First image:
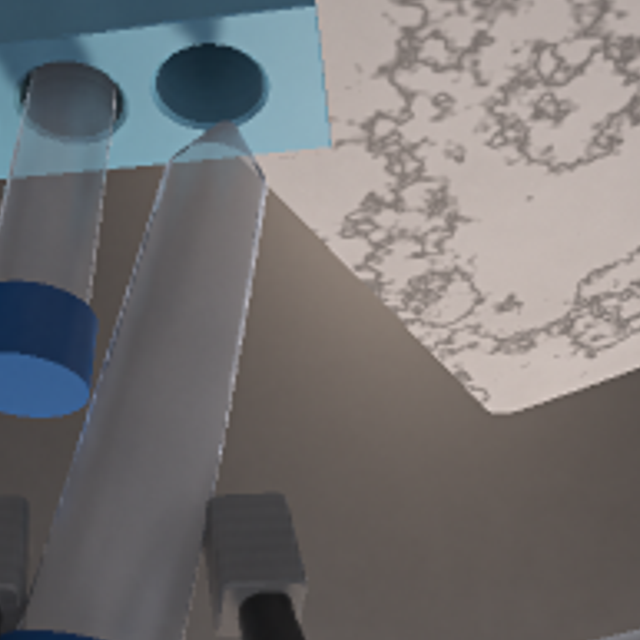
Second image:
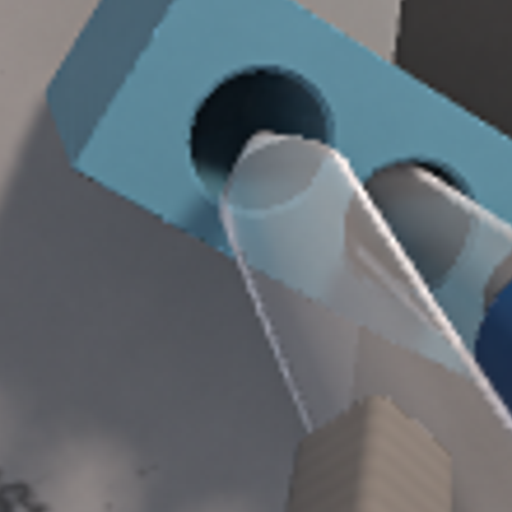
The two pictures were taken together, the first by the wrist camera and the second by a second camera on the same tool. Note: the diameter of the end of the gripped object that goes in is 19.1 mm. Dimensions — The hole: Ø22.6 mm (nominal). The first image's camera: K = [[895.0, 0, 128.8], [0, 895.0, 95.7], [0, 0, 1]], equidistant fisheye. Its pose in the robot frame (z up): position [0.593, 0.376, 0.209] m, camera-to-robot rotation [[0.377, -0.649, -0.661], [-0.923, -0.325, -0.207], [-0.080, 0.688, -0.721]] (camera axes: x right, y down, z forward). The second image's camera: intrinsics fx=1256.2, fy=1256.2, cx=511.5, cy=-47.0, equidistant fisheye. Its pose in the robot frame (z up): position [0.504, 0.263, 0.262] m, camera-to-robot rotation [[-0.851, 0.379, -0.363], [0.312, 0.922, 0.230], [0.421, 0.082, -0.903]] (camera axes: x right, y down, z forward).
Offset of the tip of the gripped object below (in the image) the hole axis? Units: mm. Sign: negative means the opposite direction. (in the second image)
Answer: -2.3

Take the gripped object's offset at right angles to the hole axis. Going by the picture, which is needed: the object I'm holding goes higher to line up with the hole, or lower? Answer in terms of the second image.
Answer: lower
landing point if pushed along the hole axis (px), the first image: (227, 88)

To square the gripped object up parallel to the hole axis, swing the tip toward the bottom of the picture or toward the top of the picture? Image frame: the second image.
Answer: down

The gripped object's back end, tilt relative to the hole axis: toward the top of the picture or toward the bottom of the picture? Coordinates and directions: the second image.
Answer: down
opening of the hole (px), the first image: (209, 88)
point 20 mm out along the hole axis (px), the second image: (294, 173)
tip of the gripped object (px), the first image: (226, 130)
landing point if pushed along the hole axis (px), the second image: (243, 129)
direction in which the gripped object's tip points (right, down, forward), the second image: [-0.39, -0.29, 0.87]
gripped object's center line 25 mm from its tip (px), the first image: (207, 213)
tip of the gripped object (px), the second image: (262, 147)
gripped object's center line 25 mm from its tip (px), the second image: (303, 230)
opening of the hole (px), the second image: (261, 142)
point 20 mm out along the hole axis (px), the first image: (208, 160)

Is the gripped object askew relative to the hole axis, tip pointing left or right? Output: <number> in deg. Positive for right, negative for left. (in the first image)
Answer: 7

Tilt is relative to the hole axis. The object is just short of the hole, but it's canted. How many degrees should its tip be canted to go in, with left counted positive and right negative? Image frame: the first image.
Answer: +7°
